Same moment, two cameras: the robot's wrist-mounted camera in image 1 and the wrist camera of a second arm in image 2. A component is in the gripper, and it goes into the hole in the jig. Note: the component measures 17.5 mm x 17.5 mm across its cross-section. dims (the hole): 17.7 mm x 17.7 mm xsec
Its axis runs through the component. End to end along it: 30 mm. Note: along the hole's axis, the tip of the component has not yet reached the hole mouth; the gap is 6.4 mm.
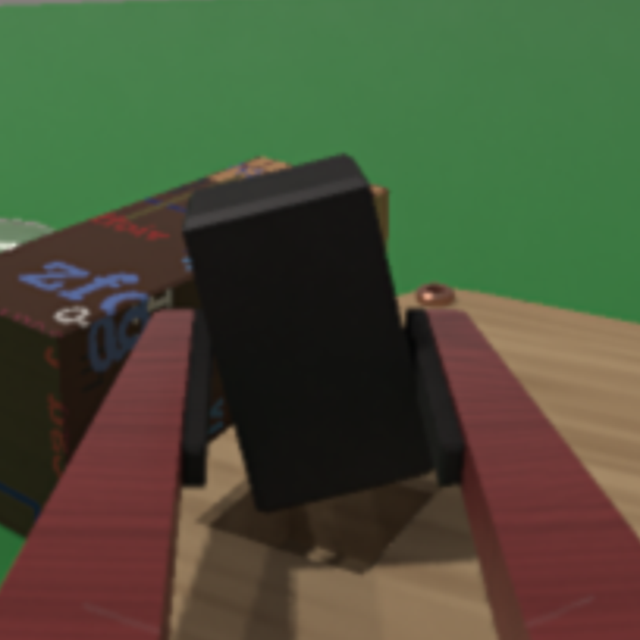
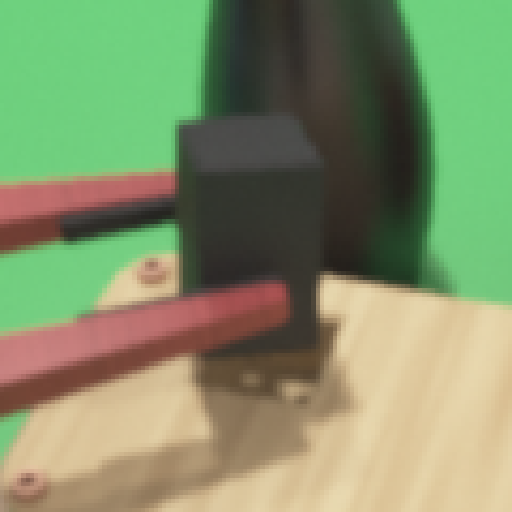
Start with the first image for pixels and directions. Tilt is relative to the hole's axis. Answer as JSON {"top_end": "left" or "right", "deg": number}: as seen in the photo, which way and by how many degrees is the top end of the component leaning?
{"top_end": "left", "deg": 14}

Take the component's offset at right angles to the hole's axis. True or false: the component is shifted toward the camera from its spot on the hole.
True

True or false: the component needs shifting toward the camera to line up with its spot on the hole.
False

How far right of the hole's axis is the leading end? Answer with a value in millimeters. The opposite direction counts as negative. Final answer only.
1.7

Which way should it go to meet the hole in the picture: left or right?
Left

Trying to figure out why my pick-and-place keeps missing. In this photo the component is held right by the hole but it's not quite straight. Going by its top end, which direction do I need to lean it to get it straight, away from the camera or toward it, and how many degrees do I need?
Toward the camera, 9°

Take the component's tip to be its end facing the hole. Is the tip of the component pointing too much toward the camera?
Yes

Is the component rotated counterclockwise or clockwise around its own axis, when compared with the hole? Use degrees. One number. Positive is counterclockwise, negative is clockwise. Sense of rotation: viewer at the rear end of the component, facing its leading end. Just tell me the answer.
33

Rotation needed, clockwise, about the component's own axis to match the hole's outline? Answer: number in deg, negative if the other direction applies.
33

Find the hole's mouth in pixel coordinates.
[323, 504]

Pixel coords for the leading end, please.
[341, 465]

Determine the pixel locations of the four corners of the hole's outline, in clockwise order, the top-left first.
[205, 520], [290, 447], [435, 486], [360, 569]

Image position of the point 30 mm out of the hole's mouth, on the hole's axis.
[329, 239]

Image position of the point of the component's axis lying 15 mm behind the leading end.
[307, 328]

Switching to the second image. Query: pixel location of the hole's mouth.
[268, 349]

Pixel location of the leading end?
[246, 329]

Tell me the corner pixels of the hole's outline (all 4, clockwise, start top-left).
[233, 300], [342, 318], [305, 401], [192, 380]

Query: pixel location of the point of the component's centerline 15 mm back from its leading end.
[247, 236]

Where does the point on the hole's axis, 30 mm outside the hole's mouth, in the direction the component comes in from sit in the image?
[245, 194]

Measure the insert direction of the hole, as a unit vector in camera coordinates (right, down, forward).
[0.02, 0.70, 0.71]

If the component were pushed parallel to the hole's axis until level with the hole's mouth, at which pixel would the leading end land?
[251, 360]

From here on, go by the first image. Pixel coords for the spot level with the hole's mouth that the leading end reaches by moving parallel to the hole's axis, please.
[339, 518]
